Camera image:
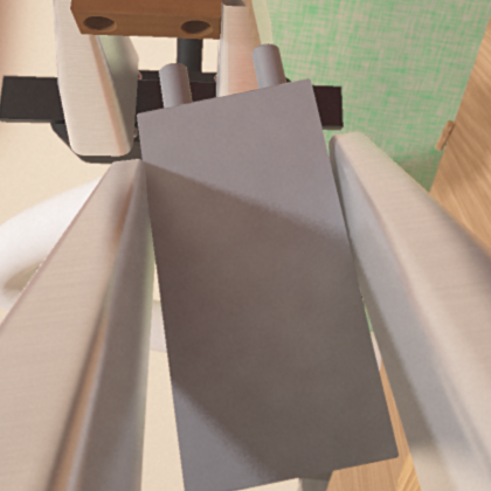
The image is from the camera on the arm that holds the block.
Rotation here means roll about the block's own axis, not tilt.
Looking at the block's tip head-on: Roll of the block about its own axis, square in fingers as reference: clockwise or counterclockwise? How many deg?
Clockwise, 5°
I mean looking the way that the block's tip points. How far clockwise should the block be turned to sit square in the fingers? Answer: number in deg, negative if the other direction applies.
5
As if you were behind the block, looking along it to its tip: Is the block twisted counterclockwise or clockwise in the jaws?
Counterclockwise
